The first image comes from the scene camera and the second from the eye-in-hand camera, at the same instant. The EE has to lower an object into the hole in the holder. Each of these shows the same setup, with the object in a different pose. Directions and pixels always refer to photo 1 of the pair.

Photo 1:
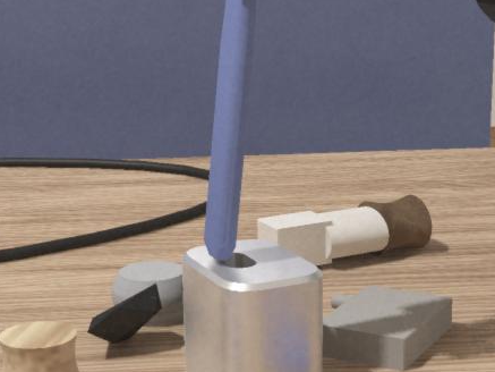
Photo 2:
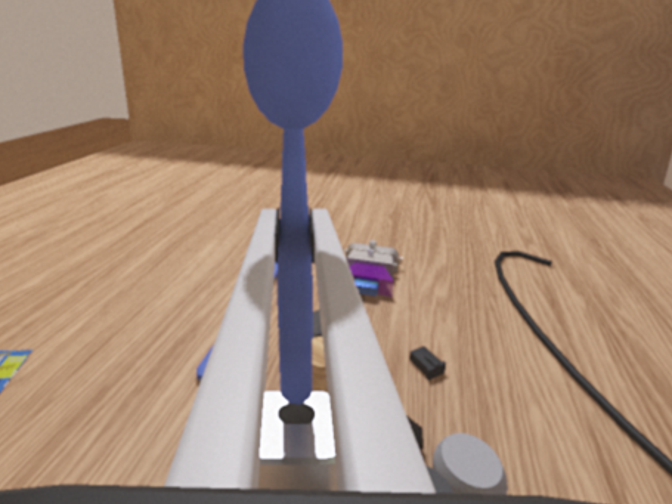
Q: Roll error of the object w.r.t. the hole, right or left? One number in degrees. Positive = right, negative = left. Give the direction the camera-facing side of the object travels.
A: -1.7
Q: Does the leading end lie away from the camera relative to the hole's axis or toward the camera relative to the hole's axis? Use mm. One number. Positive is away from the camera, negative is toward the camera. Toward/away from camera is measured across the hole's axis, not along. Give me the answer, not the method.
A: -2
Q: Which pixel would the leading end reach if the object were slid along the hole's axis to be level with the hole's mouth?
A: (218, 262)

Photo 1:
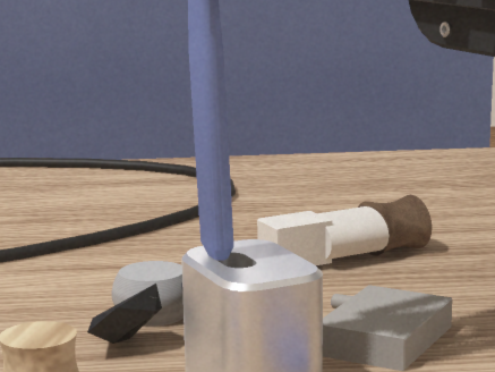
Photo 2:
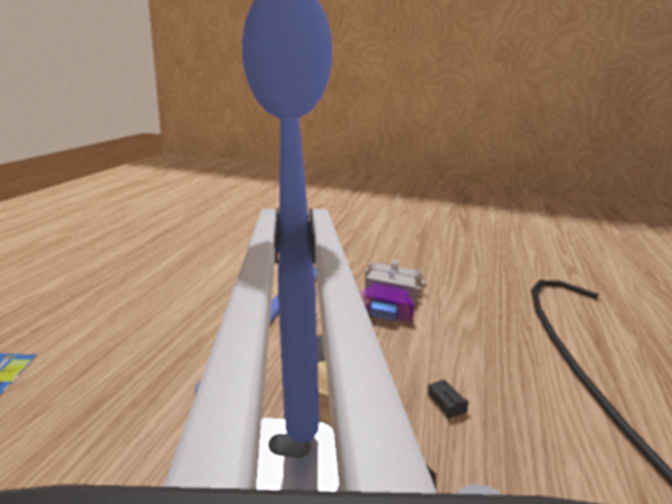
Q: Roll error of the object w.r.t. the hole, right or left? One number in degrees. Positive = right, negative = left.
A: 3.4
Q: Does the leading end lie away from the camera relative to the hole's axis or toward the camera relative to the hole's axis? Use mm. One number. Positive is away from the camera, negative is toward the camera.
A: 3
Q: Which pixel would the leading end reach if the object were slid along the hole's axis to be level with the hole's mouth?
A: (218, 257)

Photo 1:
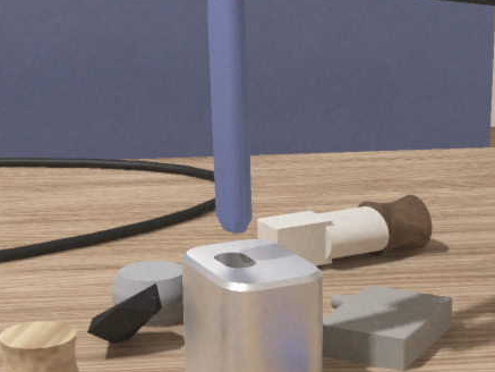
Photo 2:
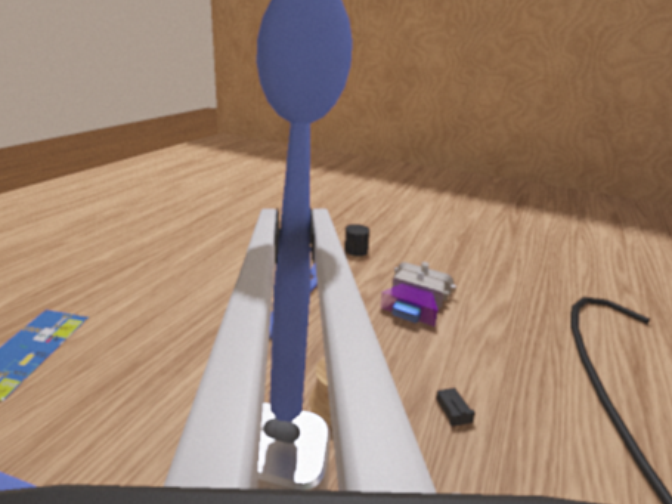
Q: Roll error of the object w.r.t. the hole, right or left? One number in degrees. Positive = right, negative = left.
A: 9.8
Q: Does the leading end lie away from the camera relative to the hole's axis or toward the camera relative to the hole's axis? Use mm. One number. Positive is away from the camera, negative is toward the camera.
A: 2
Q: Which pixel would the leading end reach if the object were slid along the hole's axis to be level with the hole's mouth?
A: (234, 258)
